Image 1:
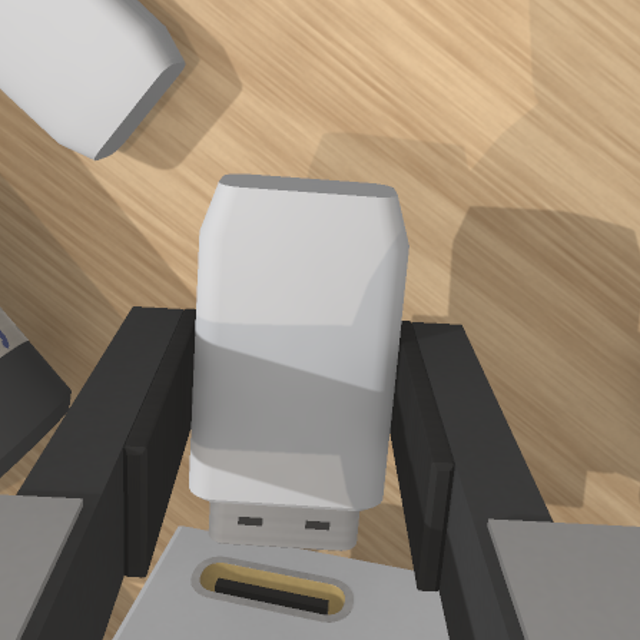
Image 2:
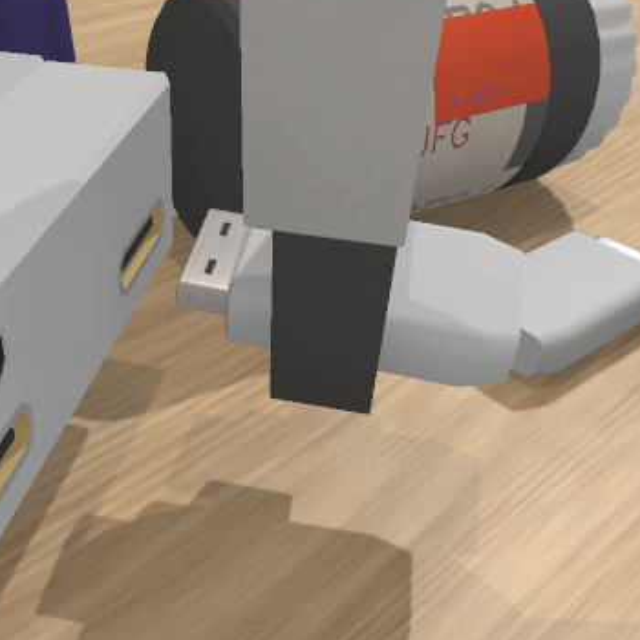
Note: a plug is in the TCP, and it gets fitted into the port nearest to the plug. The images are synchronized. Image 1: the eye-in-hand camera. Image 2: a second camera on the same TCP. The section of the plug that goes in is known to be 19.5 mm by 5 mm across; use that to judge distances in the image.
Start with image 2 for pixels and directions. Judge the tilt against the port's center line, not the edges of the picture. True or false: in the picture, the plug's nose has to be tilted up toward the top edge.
False
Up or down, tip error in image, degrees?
Up 3°
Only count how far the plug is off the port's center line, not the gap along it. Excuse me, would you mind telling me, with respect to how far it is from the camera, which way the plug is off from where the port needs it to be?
Too near the camera
